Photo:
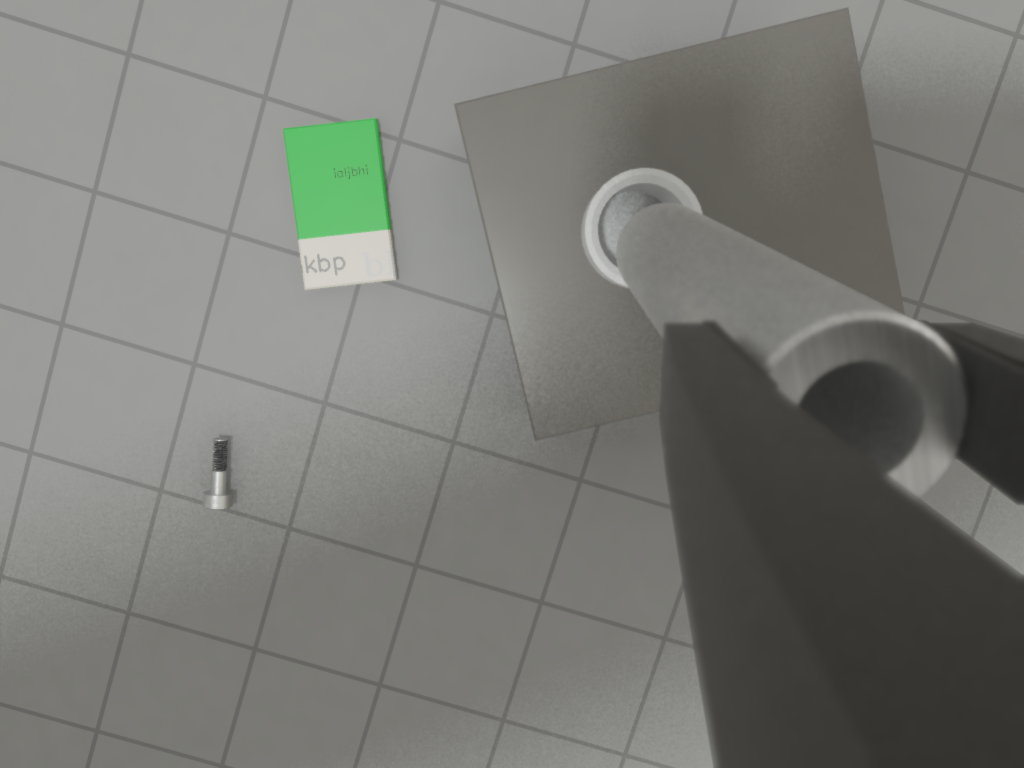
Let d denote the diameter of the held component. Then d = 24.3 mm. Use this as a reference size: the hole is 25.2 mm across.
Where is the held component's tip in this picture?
[664, 252]
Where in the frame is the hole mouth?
[644, 229]
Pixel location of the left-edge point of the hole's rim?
[598, 229]
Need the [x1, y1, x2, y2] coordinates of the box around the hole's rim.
[598, 182, 690, 275]
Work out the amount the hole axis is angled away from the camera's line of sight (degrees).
9°
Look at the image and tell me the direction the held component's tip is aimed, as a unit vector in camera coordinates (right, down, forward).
[0.00, -0.29, 0.96]
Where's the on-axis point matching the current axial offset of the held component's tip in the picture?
[658, 223]
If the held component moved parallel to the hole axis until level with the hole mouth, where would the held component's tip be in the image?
[650, 255]
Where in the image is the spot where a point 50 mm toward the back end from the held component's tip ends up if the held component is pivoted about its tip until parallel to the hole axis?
[711, 243]
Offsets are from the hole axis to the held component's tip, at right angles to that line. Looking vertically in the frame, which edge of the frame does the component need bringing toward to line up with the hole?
The top edge
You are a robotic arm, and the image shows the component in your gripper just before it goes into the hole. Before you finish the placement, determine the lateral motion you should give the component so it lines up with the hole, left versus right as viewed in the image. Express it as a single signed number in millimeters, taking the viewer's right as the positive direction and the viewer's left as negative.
-1.6 mm
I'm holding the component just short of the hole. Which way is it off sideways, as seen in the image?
Right.
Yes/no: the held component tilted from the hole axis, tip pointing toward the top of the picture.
yes
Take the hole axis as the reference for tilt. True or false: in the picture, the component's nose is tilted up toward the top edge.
True
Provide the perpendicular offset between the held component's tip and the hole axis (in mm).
7.3 mm
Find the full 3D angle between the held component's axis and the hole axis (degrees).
10°
